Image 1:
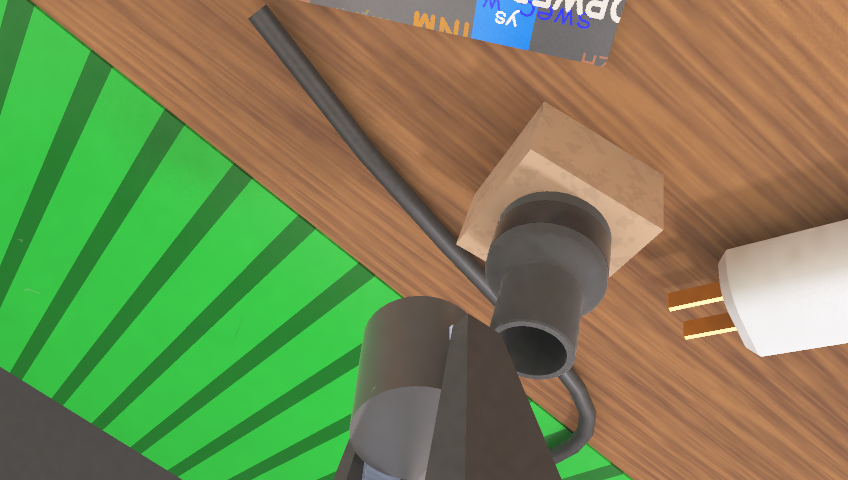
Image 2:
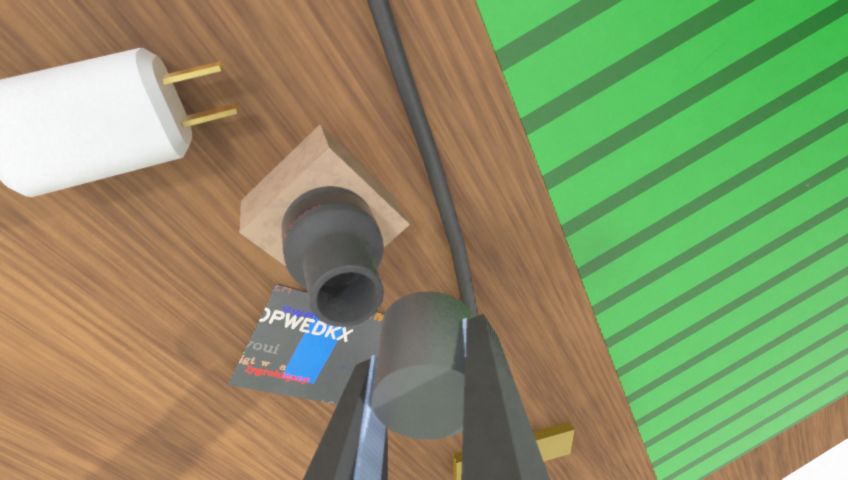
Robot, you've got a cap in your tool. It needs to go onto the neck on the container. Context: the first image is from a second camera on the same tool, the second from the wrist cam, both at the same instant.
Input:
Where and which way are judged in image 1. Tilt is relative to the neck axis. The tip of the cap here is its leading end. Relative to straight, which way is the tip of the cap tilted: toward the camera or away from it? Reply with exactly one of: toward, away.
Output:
away

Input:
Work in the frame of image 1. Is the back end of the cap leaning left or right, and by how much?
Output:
Right, 13°

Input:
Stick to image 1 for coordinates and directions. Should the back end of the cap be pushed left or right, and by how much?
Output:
Left, 13°

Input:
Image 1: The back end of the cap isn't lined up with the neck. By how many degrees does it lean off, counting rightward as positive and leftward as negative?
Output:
+13°

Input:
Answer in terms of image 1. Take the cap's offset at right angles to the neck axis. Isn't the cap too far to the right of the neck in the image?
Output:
No

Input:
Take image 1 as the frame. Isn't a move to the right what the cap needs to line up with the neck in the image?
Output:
Yes

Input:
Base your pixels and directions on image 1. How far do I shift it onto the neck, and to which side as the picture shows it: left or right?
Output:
24 mm to the right
